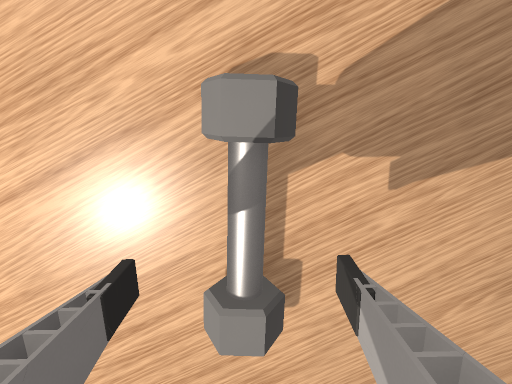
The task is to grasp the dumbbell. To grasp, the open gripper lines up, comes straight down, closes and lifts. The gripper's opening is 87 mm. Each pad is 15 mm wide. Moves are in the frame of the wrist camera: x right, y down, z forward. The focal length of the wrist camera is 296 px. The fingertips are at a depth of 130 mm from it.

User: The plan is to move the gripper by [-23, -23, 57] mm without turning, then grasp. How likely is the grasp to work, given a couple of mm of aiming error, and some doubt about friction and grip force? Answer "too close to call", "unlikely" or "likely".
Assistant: too close to call

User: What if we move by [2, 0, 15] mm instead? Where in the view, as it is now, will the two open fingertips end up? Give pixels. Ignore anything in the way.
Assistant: [153, 268] and [331, 265]

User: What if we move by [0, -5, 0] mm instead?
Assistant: [137, 266] and [335, 262]

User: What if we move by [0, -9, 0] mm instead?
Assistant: [137, 256] and [335, 252]

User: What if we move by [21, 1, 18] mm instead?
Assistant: [193, 268] and [367, 264]

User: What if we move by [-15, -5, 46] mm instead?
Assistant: [142, 246] and [289, 243]

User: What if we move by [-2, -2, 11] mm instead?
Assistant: [141, 267] and [324, 263]

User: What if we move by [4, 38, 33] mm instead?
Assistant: [168, 328] and [326, 325]
